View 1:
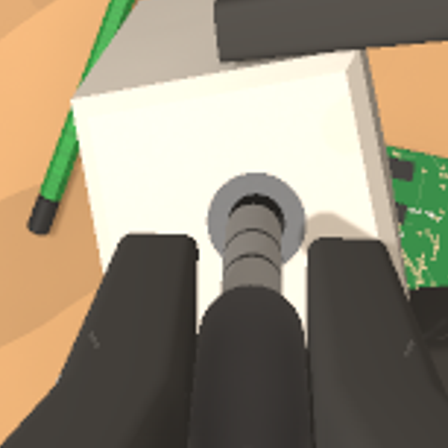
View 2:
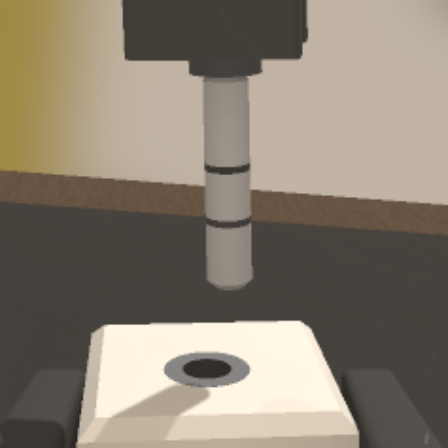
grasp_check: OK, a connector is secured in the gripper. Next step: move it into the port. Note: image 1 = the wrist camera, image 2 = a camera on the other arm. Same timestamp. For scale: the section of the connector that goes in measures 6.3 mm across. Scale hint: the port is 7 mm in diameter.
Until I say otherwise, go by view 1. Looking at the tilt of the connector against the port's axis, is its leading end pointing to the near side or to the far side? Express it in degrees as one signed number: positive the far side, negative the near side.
-1
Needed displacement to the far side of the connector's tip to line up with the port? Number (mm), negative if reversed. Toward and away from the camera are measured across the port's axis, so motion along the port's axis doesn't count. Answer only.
3.2
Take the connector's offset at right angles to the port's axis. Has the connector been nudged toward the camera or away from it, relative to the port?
Toward it
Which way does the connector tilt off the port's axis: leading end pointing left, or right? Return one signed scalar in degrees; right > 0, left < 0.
-3
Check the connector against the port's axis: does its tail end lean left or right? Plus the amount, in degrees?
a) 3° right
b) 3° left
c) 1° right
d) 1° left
a
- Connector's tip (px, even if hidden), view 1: (253, 229)
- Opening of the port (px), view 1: (256, 222)
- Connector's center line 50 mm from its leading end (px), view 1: (249, 439)
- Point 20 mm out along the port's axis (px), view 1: (248, 280)
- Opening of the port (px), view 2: (207, 368)
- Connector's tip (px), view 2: (229, 284)
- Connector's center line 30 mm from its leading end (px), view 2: (225, 72)
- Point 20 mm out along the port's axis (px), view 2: (207, 229)
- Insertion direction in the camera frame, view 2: [0.00, 1.00, 0.05]
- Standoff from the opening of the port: 12.3 mm
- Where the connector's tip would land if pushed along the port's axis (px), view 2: (229, 370)
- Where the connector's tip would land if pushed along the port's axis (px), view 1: (257, 196)
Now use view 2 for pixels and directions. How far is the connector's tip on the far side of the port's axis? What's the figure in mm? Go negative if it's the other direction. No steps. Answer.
-0.5
